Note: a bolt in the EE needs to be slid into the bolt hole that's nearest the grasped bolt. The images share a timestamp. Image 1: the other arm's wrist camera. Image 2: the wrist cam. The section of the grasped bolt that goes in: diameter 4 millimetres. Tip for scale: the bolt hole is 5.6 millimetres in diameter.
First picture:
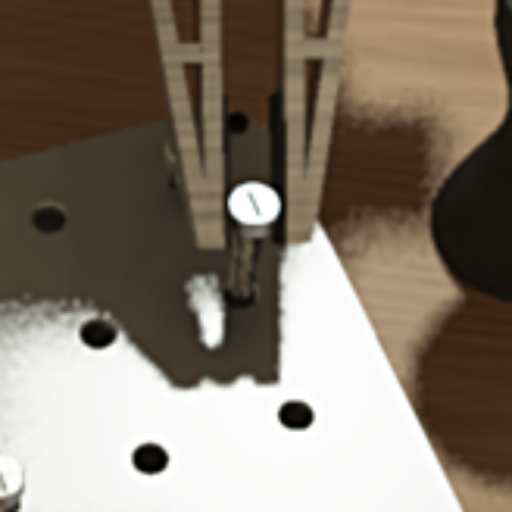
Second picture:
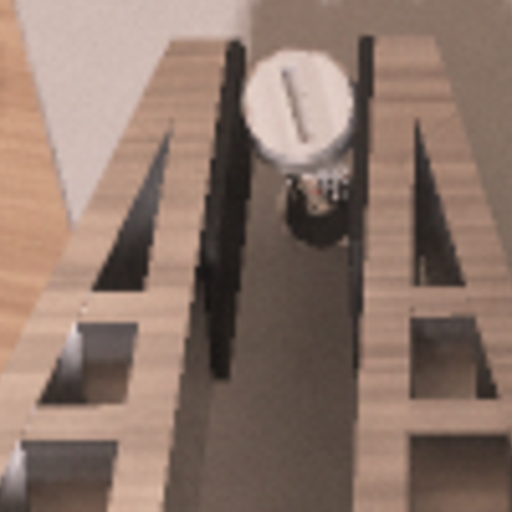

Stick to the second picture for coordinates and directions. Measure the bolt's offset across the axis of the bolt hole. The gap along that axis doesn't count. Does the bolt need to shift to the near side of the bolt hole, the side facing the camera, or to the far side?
near

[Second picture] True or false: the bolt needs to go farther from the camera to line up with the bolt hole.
False
